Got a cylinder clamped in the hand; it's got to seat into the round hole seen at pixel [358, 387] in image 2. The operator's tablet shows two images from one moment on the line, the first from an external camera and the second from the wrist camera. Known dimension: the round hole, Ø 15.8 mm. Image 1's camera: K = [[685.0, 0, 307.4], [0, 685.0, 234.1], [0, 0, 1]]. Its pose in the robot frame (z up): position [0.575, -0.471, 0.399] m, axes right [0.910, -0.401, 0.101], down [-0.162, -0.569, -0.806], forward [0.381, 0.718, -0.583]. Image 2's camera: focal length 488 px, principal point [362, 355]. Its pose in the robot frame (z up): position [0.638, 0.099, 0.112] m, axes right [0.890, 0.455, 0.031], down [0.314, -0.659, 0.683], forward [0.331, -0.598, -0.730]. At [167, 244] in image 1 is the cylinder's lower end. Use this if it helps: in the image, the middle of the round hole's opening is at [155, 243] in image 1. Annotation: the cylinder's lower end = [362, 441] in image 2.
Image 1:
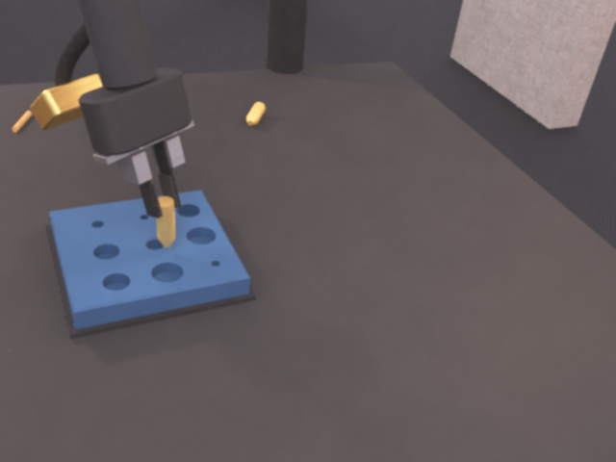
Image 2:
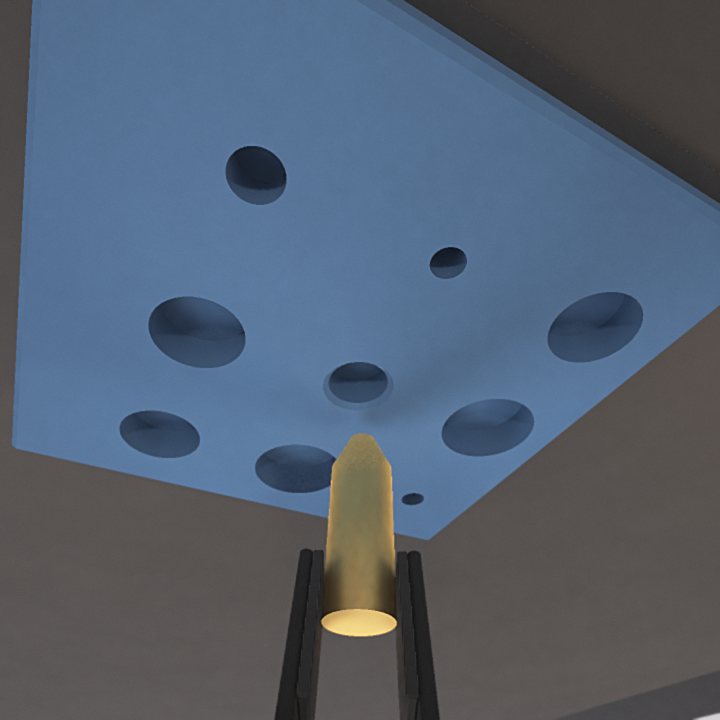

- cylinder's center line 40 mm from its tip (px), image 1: [164, 207]
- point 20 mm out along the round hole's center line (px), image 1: [154, 225]
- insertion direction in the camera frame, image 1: [-0.10, 0.81, 0.58]
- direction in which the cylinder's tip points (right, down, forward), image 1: [-0.07, 0.79, 0.61]
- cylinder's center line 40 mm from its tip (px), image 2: [359, 591]
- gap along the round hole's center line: 6.2 mm
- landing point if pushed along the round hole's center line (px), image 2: [361, 423]
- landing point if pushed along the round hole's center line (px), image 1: [167, 250]
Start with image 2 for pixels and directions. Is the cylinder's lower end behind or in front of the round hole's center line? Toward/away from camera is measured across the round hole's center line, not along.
behind
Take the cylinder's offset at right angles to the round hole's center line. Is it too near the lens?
No
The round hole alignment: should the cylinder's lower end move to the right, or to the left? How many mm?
left, 0.5 mm
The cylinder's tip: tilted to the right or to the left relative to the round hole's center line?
right
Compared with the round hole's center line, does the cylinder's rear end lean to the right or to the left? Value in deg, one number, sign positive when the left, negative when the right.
3
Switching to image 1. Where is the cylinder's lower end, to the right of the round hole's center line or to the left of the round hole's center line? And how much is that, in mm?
right, 10.3 mm
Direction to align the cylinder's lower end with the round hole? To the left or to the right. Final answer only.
left
